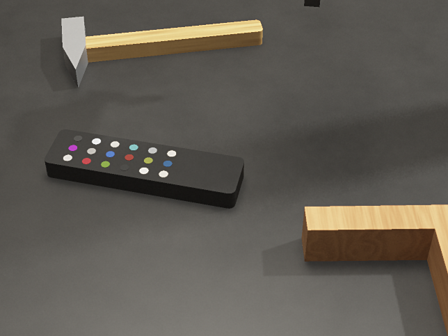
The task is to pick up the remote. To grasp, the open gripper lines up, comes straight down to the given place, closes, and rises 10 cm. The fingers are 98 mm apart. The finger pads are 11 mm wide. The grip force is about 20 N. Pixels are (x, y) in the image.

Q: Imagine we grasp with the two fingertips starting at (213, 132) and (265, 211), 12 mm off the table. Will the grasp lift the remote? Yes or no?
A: No
